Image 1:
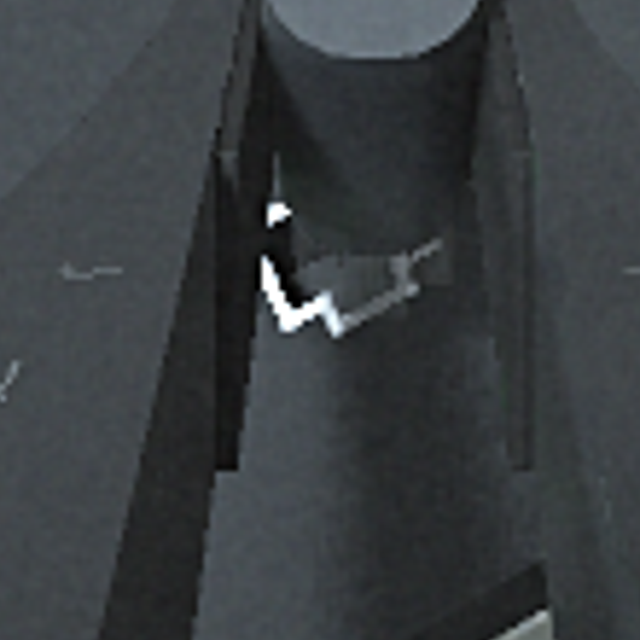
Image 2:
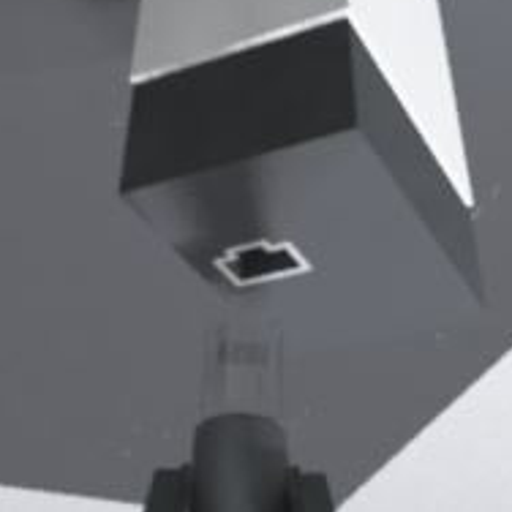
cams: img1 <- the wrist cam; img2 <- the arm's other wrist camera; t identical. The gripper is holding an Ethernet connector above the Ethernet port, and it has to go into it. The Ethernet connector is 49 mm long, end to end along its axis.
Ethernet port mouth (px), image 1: (338, 237)
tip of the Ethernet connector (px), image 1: (373, 242)
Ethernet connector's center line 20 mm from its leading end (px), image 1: (373, 144)
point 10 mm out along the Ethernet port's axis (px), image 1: (336, 194)
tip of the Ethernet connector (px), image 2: (243, 329)
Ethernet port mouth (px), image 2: (262, 264)
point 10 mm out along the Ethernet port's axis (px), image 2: (261, 321)
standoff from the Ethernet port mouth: 14.0 mm
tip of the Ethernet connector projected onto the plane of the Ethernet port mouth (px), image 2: (245, 248)
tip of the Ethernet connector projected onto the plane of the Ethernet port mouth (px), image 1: (373, 301)
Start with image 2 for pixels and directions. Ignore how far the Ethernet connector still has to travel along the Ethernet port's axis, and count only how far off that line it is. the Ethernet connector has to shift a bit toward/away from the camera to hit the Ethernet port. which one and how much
away, 5.2 mm
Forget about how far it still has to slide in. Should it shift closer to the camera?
No
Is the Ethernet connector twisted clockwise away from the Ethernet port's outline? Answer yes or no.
Yes
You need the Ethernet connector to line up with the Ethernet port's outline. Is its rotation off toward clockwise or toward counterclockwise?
It's off toward clockwise.
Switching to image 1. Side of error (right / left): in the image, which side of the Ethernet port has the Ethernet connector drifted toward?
Right
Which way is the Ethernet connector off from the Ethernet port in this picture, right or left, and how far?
Right, 2.8 mm
